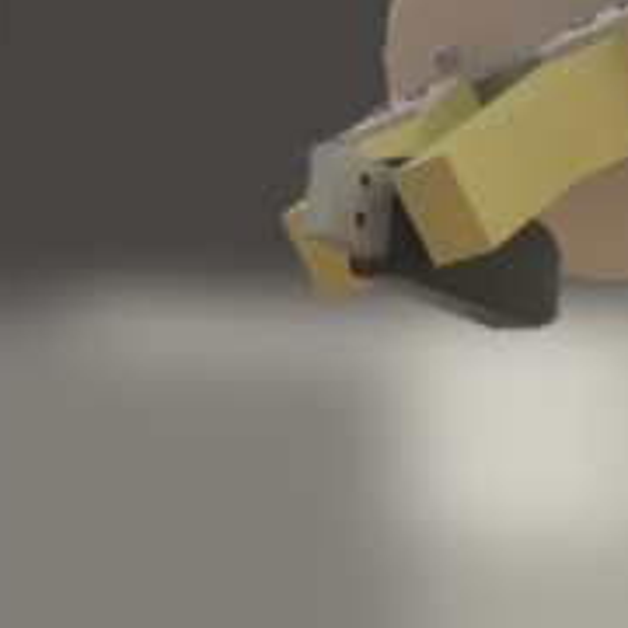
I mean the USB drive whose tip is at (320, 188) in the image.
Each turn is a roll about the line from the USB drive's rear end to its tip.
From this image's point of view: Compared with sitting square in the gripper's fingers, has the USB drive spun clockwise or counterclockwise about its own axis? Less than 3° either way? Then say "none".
Clockwise

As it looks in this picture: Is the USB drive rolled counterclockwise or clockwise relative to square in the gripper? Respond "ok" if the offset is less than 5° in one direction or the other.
Clockwise
